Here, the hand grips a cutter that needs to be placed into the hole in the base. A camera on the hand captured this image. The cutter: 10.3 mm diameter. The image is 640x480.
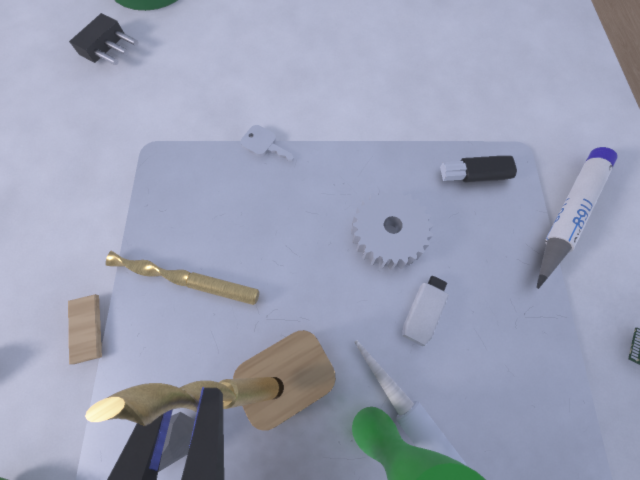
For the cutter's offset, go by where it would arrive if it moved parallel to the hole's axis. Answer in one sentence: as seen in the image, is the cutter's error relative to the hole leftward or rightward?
Its error is leftward.
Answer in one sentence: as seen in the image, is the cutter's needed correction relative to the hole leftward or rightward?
Its needed correction is rightward.
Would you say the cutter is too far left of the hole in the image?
Yes
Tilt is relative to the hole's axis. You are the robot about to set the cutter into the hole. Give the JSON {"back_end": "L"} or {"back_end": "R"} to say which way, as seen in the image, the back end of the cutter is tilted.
{"back_end": "L"}
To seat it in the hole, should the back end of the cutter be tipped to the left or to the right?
right
